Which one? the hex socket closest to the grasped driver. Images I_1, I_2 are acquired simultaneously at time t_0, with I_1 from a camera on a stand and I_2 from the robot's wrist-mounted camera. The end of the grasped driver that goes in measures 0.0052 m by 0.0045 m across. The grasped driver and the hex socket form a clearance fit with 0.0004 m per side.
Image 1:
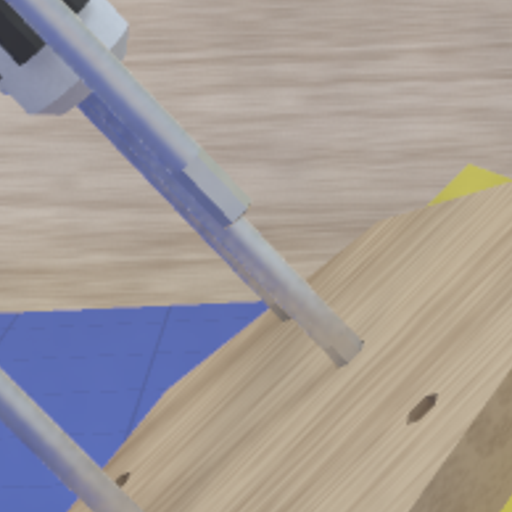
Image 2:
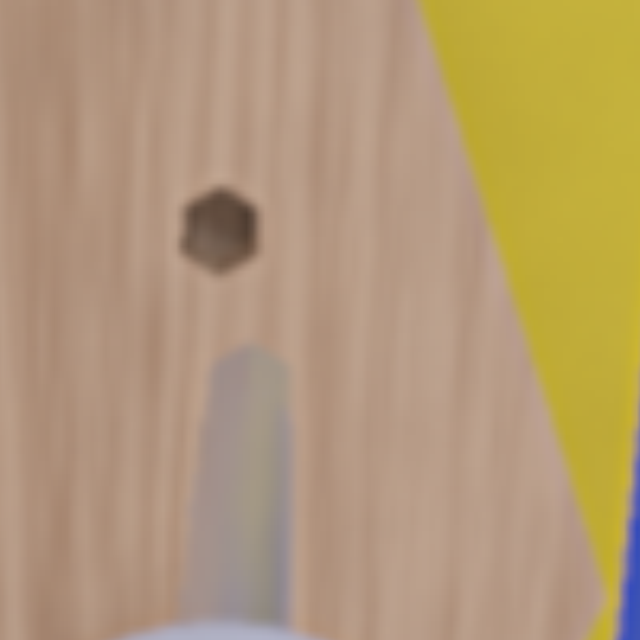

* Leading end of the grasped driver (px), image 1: (238, 215)
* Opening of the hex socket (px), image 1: (422, 408)
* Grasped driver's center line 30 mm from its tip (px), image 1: (80, 49)
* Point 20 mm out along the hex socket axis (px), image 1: (323, 305)
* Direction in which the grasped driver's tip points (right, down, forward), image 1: [0.66, 0.73, 0.18]
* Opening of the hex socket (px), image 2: (220, 231)
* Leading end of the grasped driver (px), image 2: (250, 386)
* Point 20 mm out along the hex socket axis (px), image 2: (220, 307)
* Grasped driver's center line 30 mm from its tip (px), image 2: (239, 560)
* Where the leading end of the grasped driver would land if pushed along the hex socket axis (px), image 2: (245, 233)
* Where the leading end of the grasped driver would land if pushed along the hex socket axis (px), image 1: (425, 411)
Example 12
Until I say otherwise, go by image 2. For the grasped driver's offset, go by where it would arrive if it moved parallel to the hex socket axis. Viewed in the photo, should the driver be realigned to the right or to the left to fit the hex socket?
Left
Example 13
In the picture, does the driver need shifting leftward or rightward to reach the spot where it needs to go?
It needs shifting leftward.
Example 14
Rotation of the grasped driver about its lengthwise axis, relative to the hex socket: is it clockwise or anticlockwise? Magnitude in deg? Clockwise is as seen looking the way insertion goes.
0 degrees
